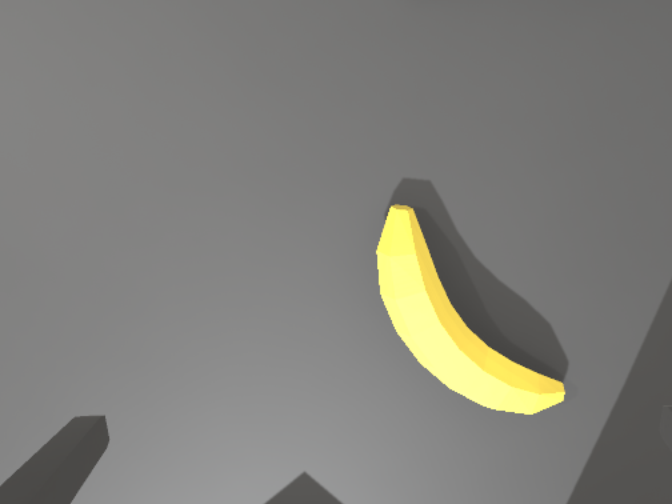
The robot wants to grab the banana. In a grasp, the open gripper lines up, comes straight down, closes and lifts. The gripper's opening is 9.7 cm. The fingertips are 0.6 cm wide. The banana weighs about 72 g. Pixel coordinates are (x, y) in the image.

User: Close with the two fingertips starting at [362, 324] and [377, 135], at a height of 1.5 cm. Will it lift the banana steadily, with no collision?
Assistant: No.
